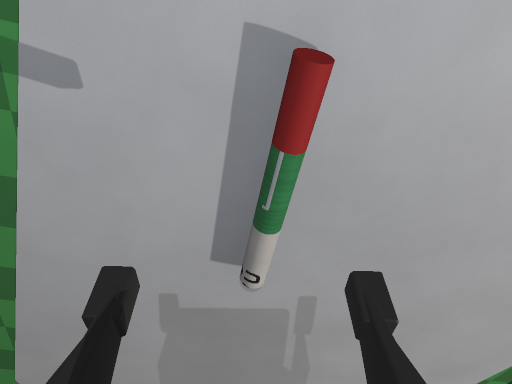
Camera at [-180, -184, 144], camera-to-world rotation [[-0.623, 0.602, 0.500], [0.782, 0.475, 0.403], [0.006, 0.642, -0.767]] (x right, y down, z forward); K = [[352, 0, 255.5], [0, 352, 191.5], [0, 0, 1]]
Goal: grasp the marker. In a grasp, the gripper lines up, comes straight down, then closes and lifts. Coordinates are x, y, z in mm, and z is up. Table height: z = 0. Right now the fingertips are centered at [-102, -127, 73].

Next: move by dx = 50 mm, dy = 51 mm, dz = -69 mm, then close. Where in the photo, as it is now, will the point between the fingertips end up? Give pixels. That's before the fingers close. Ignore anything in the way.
[263, 256]

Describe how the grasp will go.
It's held firmly, and lifts cleanly.

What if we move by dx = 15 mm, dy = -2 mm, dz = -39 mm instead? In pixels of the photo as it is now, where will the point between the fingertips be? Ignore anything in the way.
[220, 218]

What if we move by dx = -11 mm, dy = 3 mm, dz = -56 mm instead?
[266, 163]
